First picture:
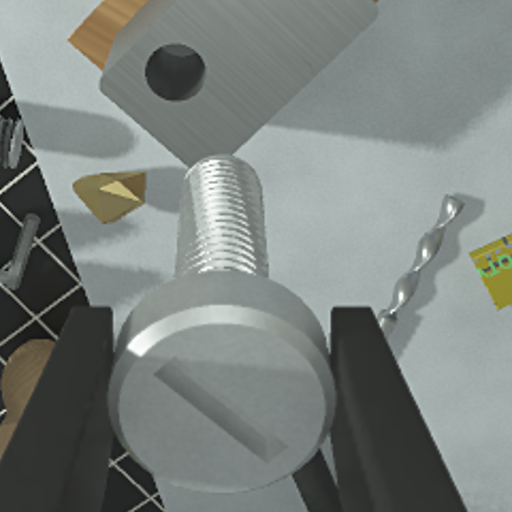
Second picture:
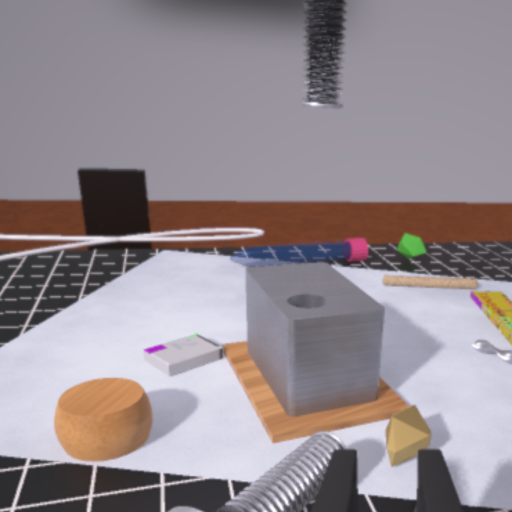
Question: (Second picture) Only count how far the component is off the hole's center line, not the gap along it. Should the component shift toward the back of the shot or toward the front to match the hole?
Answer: Toward the front
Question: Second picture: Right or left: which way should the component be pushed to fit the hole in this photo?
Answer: It should be pushed to the left.
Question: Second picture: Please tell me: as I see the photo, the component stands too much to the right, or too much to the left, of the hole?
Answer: Too much to the right
